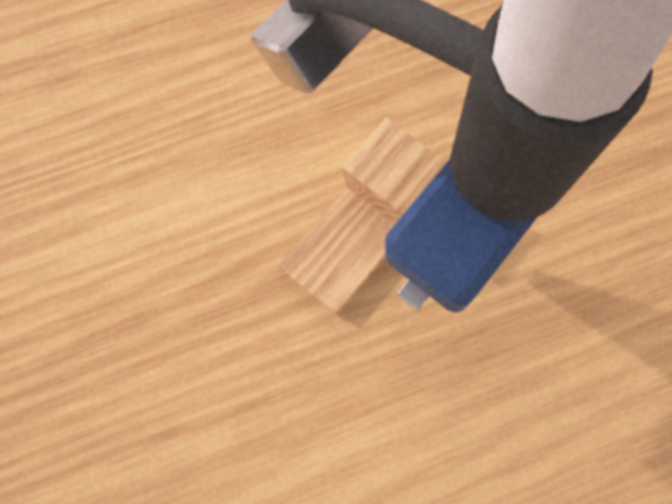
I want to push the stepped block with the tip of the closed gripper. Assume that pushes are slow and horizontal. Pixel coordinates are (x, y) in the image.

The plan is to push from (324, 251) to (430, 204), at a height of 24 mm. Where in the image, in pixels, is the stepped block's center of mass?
(379, 200)

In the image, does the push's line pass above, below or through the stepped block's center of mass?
Below it

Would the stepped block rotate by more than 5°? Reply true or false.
true
